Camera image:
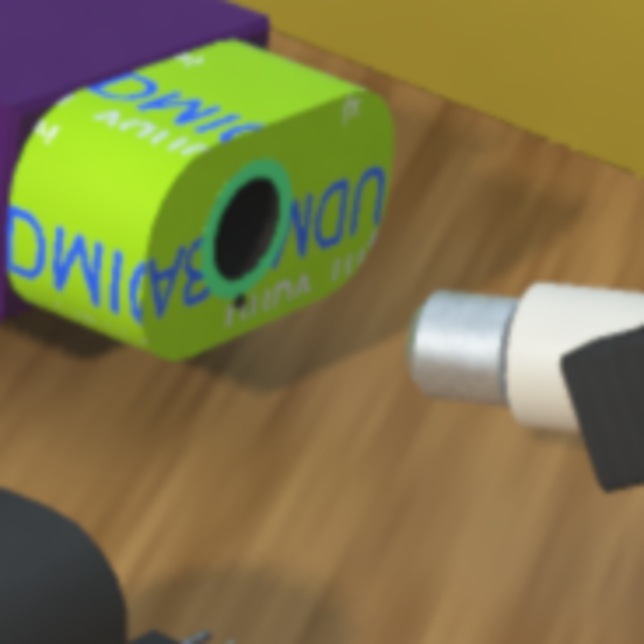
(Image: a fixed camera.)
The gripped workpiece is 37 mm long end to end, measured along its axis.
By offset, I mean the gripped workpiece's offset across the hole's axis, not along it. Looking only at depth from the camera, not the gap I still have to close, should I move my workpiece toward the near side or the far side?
Toward the near side.
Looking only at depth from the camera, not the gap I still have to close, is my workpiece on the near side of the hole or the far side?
It's on the far side.
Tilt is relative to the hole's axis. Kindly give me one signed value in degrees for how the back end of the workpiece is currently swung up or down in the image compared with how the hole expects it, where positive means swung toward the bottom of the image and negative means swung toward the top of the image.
-15°
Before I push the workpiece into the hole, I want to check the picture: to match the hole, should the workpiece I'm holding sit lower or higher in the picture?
higher
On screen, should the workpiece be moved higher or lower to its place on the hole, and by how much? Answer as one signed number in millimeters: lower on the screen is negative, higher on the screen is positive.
+5 mm
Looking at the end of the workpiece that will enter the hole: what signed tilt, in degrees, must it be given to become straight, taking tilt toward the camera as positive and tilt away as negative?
-5°
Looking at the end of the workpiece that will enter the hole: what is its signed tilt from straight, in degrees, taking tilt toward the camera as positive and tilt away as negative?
5°
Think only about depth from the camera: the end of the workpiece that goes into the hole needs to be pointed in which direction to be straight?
Away from the camera
